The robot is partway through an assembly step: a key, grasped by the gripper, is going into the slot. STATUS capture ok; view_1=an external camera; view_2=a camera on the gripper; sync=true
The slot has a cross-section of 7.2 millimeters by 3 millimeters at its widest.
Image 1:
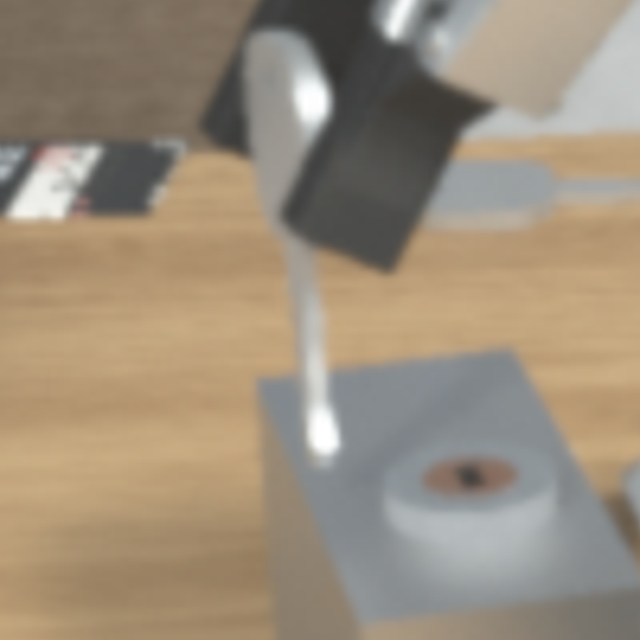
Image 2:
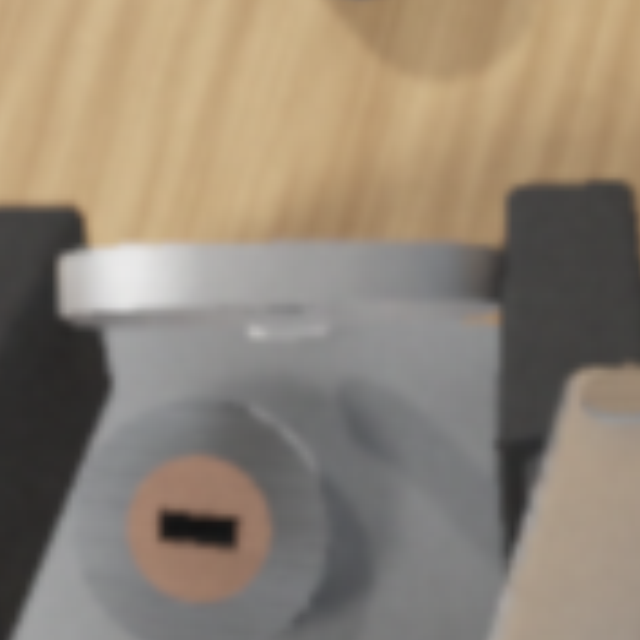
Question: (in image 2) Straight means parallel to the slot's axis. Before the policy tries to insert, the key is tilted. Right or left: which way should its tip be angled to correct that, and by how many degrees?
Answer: Right, 9 degrees
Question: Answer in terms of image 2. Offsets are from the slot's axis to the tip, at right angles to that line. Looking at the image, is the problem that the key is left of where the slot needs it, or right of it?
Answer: It's right of it.
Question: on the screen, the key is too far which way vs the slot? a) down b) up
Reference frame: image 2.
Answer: b
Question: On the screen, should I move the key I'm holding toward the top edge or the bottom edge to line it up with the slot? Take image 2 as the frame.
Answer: bottom
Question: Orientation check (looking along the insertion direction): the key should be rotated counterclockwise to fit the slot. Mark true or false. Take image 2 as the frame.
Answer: False
